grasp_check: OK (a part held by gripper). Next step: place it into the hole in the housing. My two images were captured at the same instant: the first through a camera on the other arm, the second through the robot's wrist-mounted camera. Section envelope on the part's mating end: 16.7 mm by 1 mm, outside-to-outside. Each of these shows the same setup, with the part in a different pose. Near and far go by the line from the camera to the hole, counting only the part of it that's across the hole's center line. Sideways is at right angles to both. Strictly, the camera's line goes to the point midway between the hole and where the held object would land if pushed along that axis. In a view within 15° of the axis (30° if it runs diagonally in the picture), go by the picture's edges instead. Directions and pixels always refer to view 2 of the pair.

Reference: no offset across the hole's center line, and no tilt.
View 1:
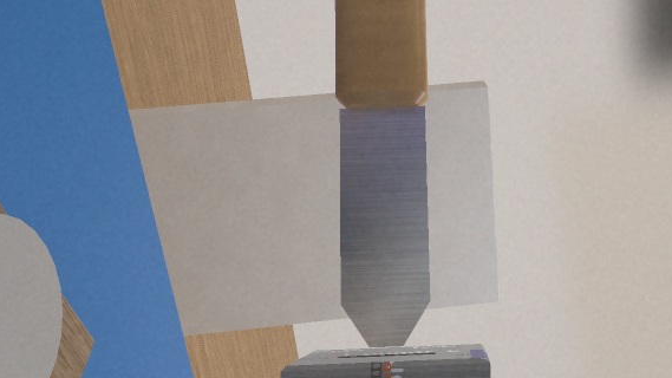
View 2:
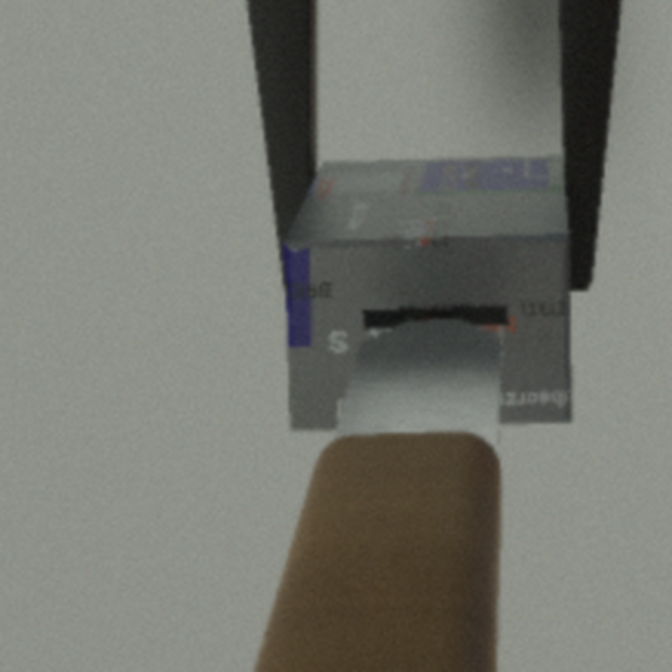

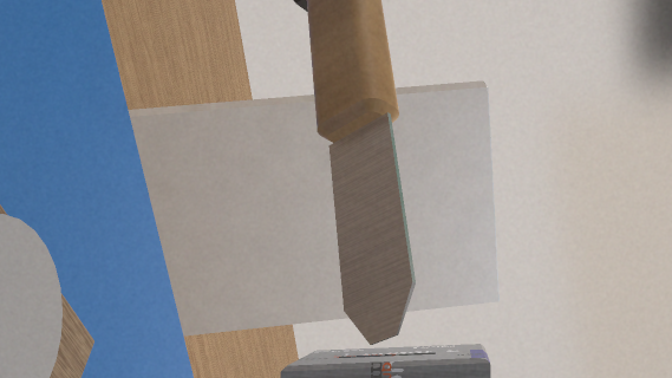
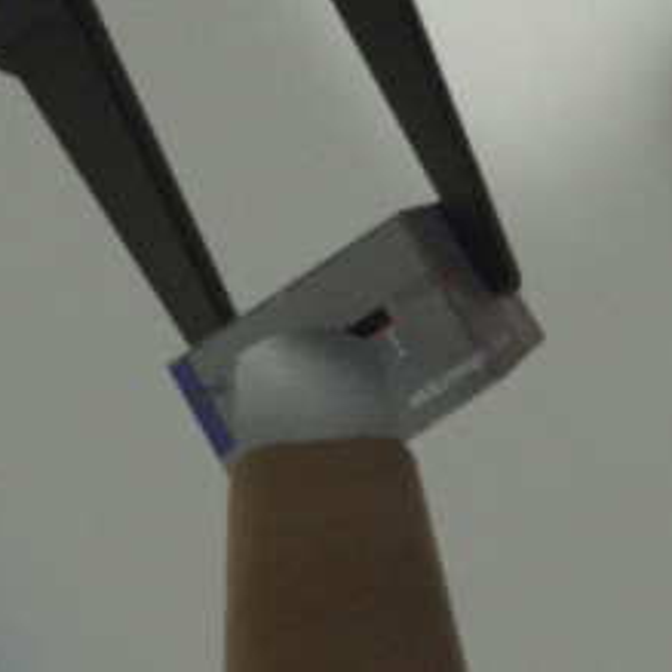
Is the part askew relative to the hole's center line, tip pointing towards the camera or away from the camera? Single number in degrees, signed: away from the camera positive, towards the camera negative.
+11.2
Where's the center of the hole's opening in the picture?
(327, 353)
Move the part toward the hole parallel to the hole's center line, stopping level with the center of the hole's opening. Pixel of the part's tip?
(313, 328)
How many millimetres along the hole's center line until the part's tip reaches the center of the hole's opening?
3.1 mm

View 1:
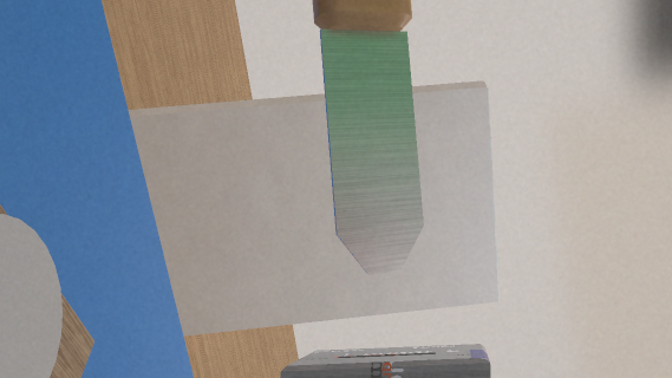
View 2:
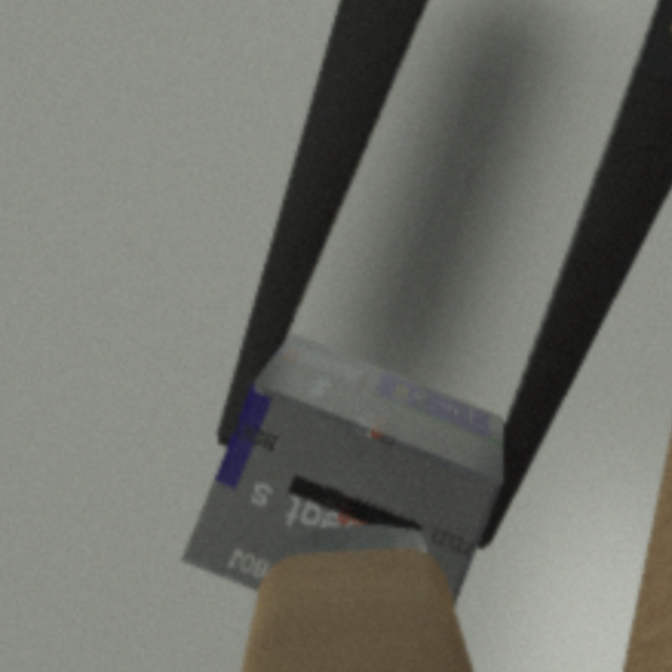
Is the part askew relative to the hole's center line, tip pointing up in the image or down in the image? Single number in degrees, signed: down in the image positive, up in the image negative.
+5.5
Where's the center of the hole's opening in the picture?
(355, 509)
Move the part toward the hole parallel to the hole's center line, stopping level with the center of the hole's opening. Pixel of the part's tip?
(360, 496)
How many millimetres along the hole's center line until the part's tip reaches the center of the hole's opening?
15.0 mm

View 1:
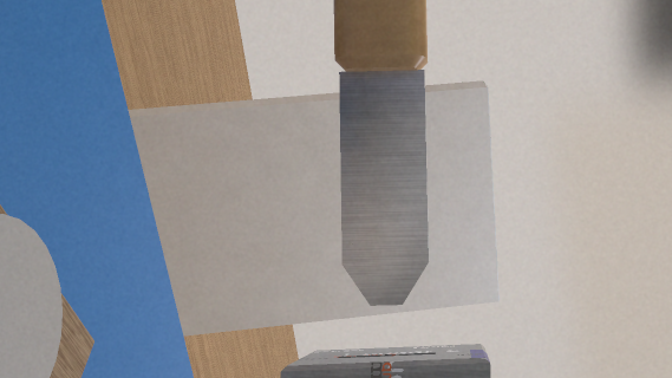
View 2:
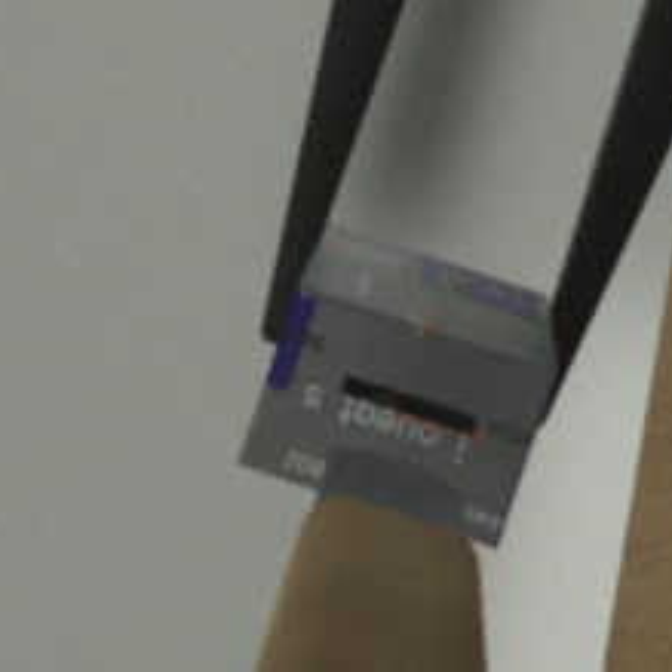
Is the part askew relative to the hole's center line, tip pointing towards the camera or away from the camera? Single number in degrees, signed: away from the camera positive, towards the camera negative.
+6.5
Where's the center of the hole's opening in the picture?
(409, 405)
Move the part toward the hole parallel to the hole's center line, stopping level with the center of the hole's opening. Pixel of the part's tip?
(402, 435)
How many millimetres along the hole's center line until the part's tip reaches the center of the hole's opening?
8.9 mm

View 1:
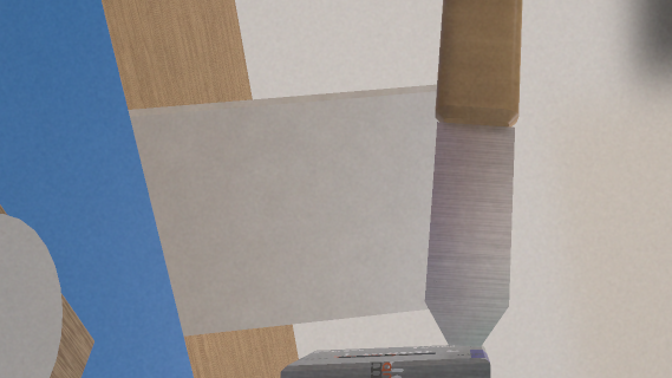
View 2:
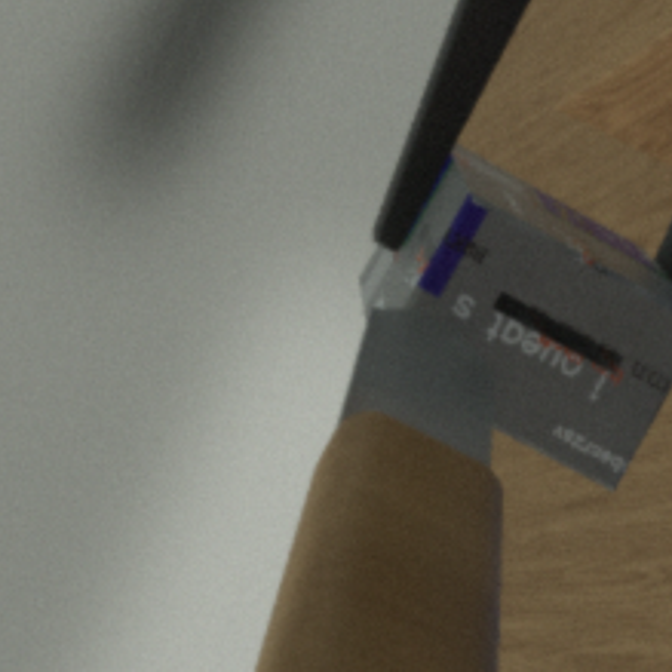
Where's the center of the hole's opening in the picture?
(558, 332)
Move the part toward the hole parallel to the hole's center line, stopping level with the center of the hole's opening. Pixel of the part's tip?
(434, 320)
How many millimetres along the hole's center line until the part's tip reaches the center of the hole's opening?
0.5 mm
